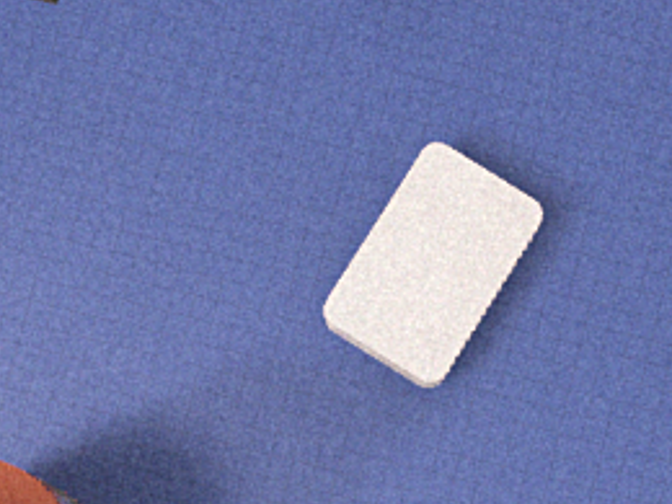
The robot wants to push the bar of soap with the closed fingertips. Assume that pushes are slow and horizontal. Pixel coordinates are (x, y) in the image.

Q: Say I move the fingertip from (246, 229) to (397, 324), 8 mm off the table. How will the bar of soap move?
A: It slides, and turns counterclockwise by about 30° (seen from above).
